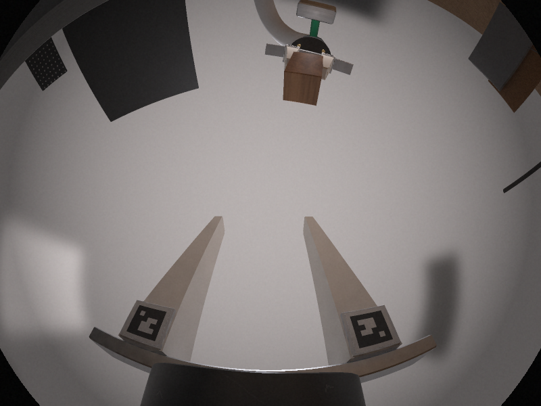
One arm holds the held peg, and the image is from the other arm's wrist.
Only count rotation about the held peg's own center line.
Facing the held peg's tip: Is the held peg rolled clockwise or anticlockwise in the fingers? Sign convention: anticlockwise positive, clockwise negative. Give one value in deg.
5
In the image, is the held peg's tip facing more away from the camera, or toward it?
toward
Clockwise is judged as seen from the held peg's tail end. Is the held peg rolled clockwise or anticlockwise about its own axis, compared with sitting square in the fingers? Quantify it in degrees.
clockwise, 5°
